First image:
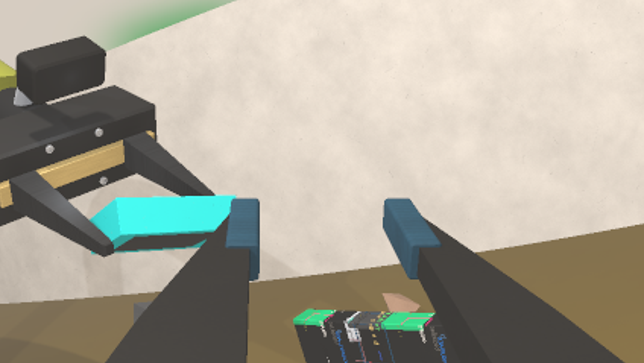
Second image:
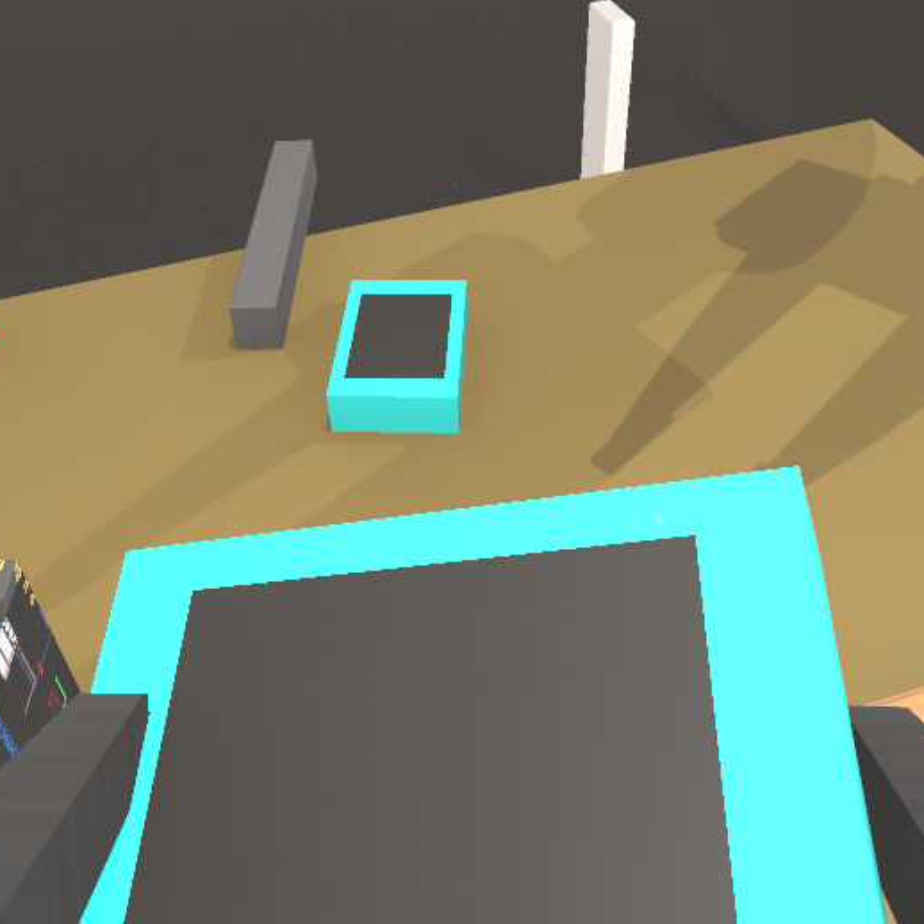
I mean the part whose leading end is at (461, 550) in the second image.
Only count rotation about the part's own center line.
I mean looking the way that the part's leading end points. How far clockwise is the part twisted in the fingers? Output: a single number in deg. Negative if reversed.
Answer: -19
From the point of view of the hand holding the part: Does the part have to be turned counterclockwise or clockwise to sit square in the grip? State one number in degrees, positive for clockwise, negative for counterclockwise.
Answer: 19
